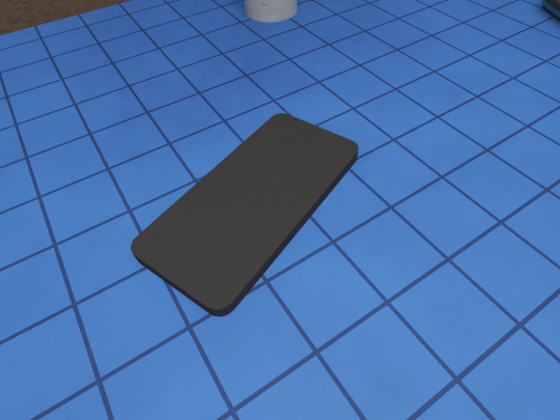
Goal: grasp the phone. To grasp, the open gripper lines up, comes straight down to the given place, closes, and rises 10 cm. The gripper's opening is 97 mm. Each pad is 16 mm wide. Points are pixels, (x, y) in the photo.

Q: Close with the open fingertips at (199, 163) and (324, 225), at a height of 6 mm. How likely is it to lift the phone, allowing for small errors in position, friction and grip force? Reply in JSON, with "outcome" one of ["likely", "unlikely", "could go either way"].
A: {"outcome": "likely"}
